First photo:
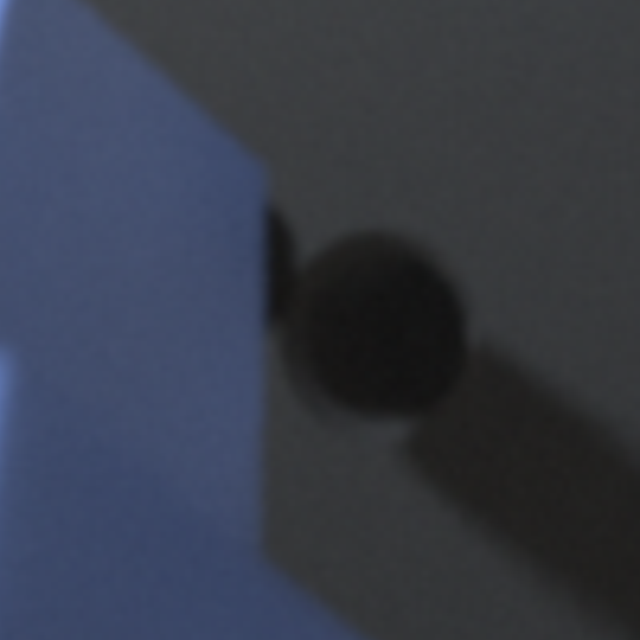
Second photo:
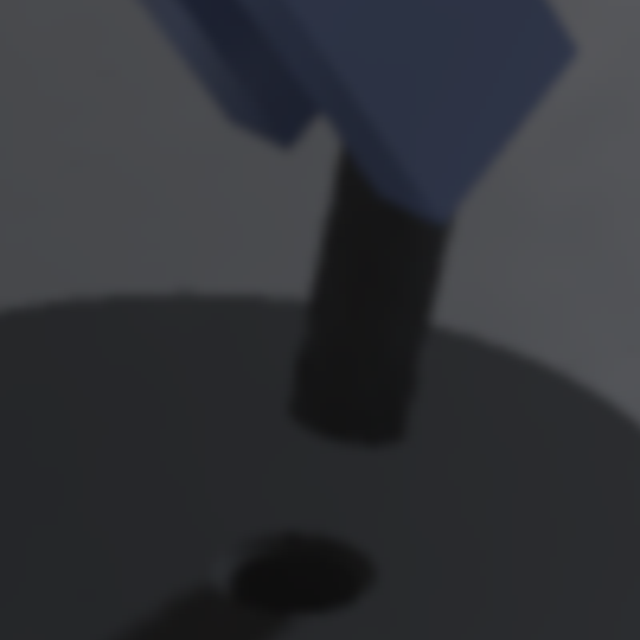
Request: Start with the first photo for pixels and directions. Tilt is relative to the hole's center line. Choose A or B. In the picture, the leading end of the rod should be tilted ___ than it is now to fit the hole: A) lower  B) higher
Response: B
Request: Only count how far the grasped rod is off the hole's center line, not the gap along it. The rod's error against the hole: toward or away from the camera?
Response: Away
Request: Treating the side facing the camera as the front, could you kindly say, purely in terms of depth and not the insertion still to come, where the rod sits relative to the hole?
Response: Behind it
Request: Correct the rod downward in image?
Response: Yes
